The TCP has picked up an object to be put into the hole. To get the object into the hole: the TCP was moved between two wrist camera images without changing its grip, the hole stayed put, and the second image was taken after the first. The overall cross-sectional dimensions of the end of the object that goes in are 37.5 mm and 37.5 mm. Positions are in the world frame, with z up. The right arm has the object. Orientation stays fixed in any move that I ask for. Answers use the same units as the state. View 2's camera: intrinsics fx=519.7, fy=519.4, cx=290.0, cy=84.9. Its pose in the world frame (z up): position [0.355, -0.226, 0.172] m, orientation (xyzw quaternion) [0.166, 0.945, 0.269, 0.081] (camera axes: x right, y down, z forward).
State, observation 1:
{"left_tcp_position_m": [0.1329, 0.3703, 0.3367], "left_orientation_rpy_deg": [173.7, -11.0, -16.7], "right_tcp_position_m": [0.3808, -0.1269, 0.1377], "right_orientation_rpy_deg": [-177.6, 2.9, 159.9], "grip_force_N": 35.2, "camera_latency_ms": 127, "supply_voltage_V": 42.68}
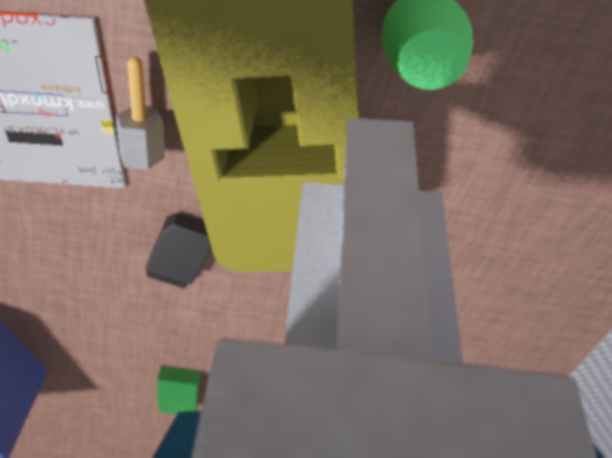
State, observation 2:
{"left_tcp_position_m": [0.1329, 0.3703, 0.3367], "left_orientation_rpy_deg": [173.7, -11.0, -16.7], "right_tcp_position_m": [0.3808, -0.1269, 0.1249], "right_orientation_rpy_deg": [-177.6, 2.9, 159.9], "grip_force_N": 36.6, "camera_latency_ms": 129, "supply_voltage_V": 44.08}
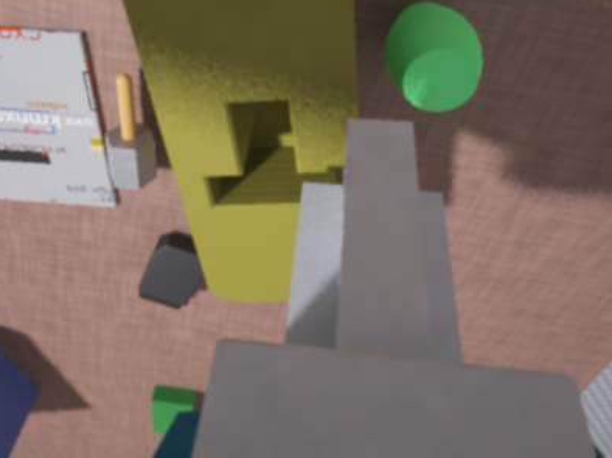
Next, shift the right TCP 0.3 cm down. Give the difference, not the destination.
[0.0000, 0.0000, -0.0030]
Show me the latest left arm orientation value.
[173.7, -11.0, -16.7]
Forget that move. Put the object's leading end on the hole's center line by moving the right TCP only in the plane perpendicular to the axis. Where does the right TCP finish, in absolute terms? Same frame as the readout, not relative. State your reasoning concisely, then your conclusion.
Now at [0.3808, -0.1269, 0.1249]
Move by [0.0304, -0.0035, 0.0000]
x: 0.3808 + 0.0304 = 0.4112
y: -0.1269 - 0.0035 = -0.1304
z: 0.1249 + 0.0000 = 0.1249
Answer: [0.4112, -0.1304, 0.1249]
